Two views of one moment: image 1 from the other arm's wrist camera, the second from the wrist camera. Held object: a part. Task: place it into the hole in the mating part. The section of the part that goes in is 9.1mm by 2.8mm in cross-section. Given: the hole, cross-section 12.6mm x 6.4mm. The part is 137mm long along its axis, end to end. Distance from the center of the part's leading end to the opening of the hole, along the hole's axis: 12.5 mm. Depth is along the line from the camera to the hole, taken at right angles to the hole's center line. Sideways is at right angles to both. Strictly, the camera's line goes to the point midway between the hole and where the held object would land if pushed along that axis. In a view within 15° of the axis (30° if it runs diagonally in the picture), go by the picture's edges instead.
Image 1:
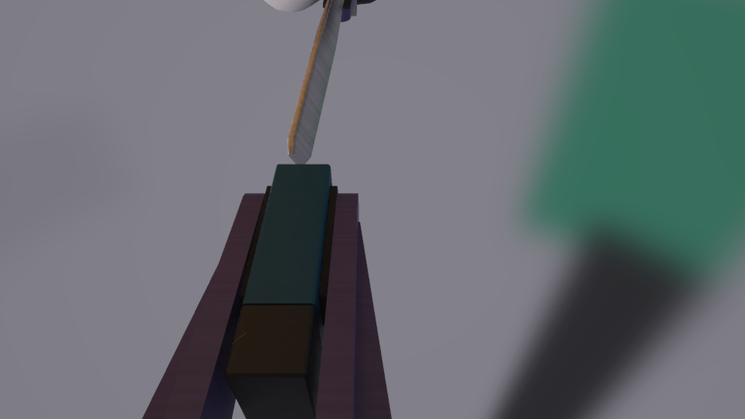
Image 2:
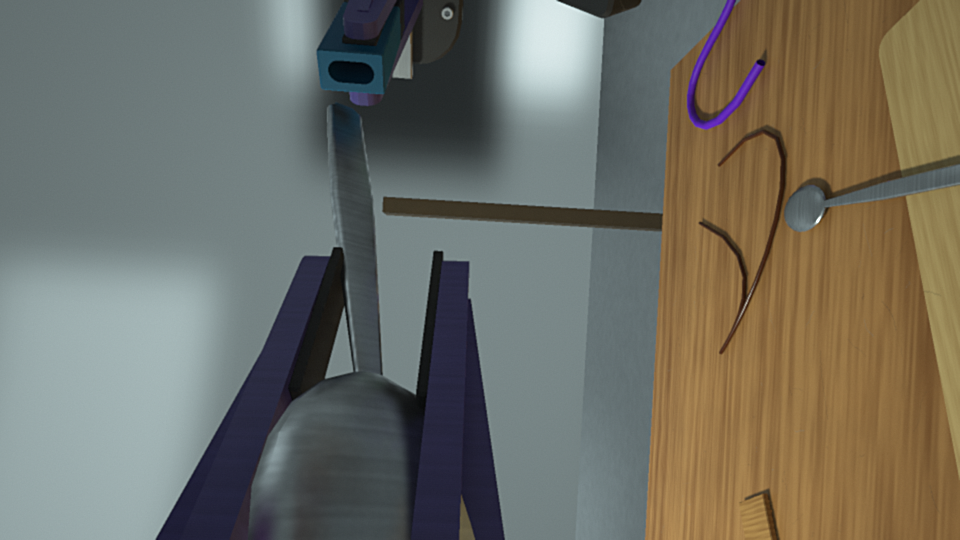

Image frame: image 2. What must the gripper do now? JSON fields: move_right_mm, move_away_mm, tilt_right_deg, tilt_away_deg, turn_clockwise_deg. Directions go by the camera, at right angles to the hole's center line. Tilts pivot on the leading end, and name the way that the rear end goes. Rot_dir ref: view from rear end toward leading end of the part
{"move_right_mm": -1.7, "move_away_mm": -3.8, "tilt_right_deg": -10, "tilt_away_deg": 11, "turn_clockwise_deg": -24}
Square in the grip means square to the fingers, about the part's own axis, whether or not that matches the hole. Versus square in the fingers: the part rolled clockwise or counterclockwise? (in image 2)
Clockwise
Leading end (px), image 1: (296, 160)
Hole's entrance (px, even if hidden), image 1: (307, 193)
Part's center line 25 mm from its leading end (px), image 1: (313, 90)
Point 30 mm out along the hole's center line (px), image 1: (318, 121)
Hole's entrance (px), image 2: (351, 72)
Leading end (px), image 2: (343, 108)
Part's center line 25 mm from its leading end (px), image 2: (347, 150)
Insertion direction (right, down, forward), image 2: [0.02, -0.68, 0.73]
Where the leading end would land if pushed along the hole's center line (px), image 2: (352, 86)
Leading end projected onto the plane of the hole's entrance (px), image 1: (289, 193)
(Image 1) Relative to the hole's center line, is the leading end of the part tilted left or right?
Left
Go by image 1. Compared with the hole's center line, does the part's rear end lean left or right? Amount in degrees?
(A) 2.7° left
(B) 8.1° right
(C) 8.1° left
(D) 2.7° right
D
